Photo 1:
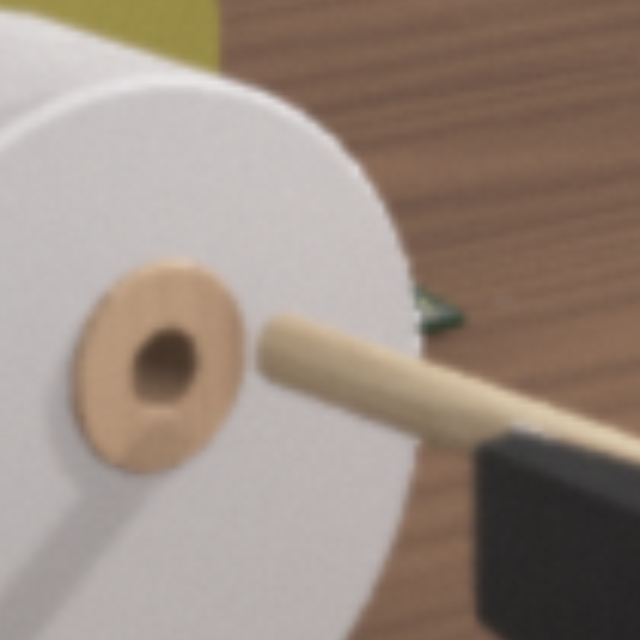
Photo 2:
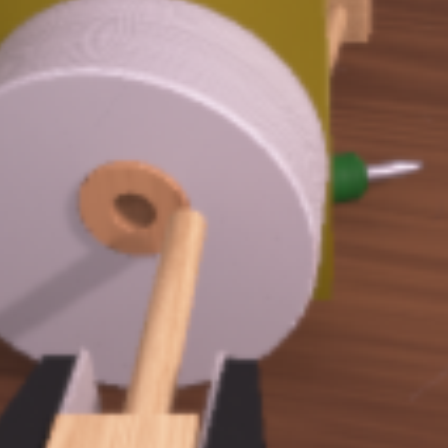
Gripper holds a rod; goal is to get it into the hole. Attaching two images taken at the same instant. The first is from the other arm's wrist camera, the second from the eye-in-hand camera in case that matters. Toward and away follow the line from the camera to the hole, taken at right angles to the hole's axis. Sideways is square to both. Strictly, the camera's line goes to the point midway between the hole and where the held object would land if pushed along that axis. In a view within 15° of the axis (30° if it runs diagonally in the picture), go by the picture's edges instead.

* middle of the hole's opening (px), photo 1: [165, 370]
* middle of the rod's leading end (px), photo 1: [281, 348]
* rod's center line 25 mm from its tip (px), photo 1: [484, 424]
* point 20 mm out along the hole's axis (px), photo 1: [315, 434]
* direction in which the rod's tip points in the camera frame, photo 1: [-0.66, -0.35, 0.66]
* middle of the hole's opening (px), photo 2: [133, 212]
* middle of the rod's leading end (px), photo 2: [187, 224]
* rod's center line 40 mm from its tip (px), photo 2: [150, 396]
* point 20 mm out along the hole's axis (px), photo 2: [108, 287]
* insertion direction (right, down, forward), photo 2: [0.02, -0.65, 0.76]
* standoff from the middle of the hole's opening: 4.0 mm
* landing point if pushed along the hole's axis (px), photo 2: [191, 210]
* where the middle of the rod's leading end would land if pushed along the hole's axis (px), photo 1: [252, 336]
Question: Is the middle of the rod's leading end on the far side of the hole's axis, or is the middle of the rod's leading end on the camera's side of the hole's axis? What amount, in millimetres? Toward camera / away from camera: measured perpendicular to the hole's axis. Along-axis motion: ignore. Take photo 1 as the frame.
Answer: far side, 7.8 mm
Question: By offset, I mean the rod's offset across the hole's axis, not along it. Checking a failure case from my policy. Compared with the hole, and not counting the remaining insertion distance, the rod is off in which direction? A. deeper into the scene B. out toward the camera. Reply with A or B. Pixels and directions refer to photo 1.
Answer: A
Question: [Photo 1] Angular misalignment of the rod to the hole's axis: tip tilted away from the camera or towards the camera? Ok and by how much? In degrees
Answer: towards, 2°
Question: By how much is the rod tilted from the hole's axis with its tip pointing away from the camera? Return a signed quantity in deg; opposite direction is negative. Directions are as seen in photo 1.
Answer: -2
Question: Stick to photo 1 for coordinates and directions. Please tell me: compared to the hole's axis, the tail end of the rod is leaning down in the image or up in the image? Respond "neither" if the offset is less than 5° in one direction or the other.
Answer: neither
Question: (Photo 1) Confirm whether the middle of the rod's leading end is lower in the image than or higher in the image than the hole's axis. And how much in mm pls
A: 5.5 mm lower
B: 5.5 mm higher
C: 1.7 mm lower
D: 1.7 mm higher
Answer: B
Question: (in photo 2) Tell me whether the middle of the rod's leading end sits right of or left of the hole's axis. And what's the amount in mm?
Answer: right, 8.7 mm
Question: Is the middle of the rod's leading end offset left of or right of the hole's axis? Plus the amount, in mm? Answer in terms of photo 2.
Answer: right, 8.7 mm
